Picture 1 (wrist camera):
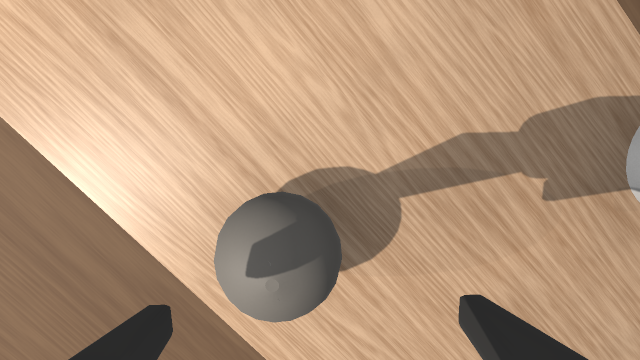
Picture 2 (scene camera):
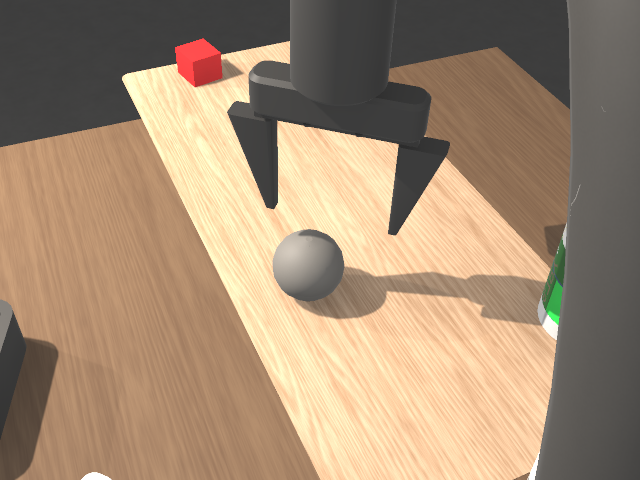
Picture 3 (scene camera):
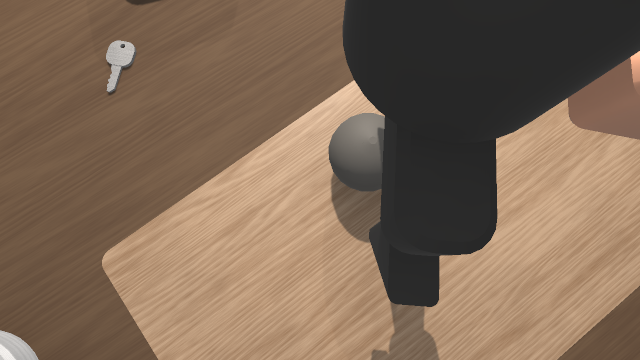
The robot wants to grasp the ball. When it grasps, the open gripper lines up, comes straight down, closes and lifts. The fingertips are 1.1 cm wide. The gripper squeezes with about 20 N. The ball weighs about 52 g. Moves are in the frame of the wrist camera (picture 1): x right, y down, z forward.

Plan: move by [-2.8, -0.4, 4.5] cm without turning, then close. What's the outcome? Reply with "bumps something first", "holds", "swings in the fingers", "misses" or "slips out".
holds

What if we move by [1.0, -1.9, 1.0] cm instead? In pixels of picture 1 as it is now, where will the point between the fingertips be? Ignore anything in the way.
[348, 242]

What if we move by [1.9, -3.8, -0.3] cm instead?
[382, 183]

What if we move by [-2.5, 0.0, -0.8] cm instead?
[221, 326]
